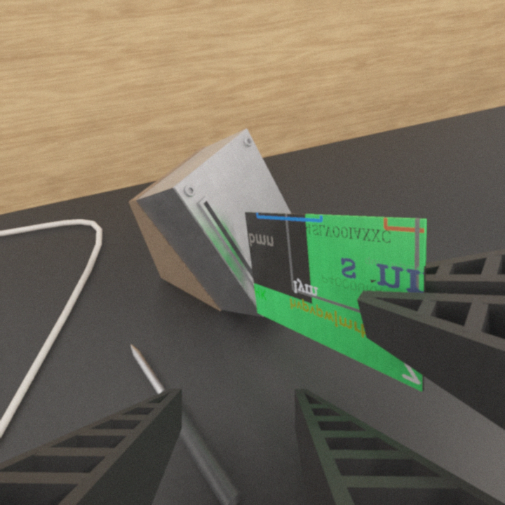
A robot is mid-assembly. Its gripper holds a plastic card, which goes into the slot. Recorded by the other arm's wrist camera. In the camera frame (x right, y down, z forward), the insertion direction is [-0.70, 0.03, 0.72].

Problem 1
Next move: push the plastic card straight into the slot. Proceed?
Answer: No. Tilt the plastic card's rear end 9° up in the image and 8° away from the camera, pivoting on its leading end. Turn it 26° counterclockwise, as seen from its rear end. Move the plastic card 8 mm up in the image and 8 mm towards the camera. Then guide it straight in.
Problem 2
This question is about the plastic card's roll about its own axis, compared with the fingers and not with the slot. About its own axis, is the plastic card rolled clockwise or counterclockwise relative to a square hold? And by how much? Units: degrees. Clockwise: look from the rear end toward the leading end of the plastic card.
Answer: clockwise, 16°
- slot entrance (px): (235,247)
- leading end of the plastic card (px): (251,264)
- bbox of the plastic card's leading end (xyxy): [244, 214, 258, 310]
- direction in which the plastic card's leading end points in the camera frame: [-0.58, -0.13, 0.80]
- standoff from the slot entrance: 4 mm
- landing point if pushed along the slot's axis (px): (246,264)
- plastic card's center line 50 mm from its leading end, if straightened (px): (339,264)
